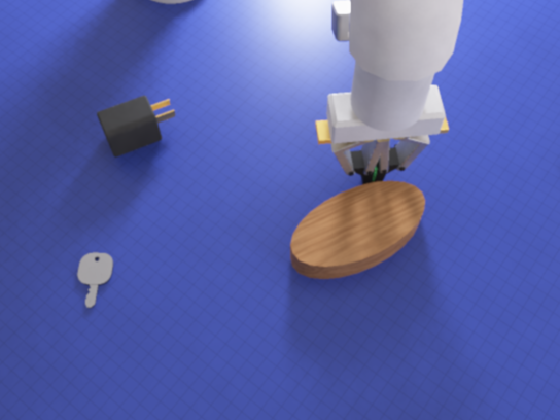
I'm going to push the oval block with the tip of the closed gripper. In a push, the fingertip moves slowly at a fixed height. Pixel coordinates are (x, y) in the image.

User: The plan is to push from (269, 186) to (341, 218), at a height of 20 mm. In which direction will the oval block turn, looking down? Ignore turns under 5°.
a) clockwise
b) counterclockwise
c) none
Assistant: c
